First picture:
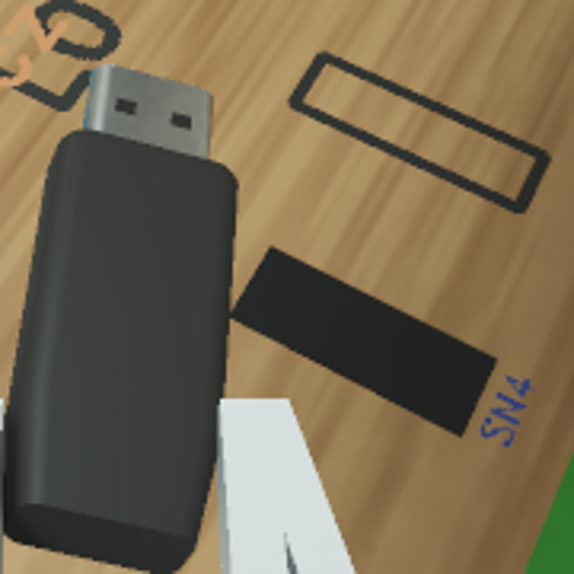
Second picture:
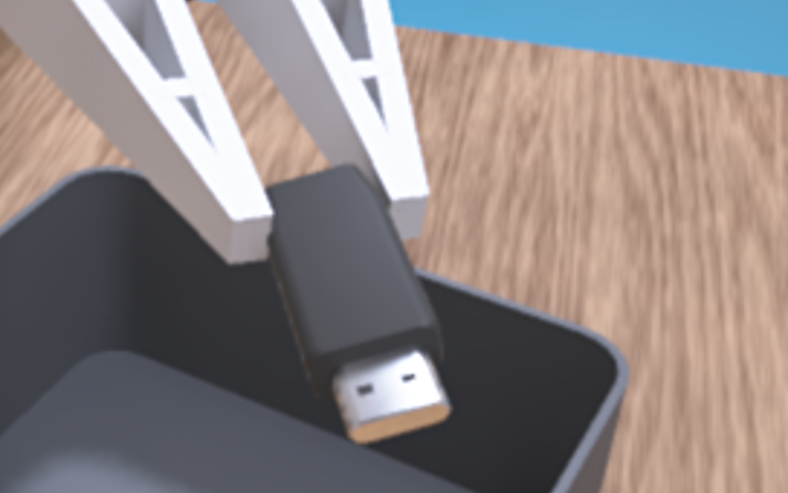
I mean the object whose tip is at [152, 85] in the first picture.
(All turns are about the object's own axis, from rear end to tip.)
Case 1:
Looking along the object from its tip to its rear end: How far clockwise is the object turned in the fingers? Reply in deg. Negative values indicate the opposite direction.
-16

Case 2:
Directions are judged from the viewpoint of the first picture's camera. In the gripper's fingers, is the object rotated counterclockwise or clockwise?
clockwise
